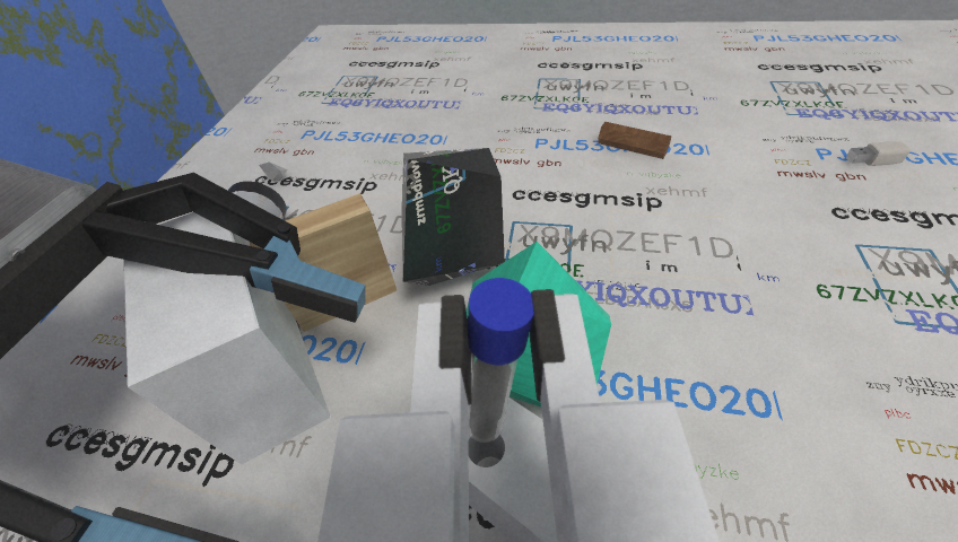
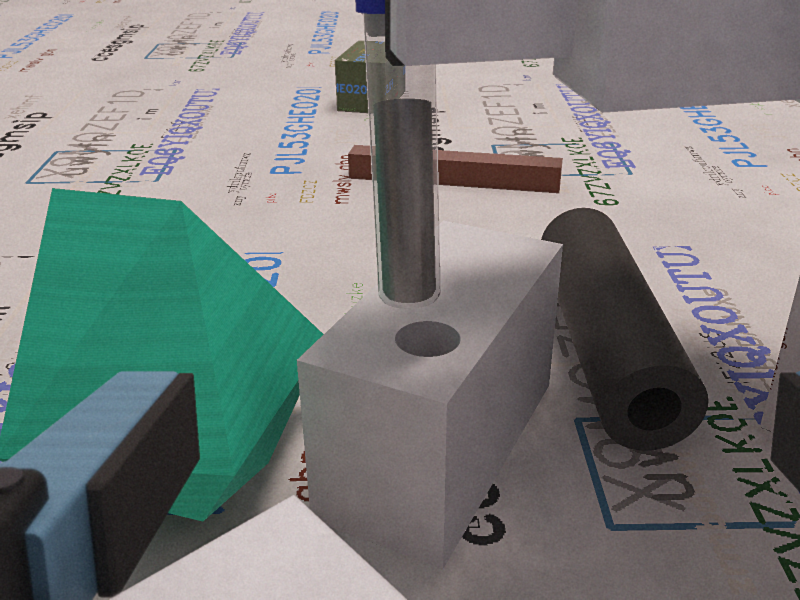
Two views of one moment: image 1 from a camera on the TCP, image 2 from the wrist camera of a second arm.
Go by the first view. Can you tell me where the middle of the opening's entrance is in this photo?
(485, 447)
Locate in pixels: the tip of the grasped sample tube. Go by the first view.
(483, 425)
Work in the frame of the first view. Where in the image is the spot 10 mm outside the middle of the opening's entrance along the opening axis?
(484, 436)
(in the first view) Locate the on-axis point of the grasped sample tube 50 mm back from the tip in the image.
(495, 344)
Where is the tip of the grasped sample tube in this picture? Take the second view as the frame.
(409, 297)
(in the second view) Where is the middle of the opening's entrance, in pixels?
(427, 338)
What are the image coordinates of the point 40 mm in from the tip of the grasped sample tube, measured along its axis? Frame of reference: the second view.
(401, 86)
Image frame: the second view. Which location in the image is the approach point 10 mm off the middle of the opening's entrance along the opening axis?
(428, 295)
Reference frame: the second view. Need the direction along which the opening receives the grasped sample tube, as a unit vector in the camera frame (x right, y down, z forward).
[0.01, 0.86, 0.51]
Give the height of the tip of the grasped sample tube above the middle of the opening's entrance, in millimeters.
10.0 mm
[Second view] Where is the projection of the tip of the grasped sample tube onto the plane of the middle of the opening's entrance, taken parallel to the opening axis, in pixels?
(409, 340)
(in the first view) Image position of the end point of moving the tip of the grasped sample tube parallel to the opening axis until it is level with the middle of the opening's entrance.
(485, 436)
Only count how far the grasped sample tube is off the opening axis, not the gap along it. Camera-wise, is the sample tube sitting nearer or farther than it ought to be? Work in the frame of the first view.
farther
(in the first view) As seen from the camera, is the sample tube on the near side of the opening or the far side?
far
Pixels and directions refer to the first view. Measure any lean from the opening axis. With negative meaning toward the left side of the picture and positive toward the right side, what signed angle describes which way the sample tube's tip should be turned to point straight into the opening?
+6.9°
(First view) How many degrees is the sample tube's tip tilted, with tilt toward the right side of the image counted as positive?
-6.9°
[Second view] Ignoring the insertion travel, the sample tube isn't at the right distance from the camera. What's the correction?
Move it farther from the camera.
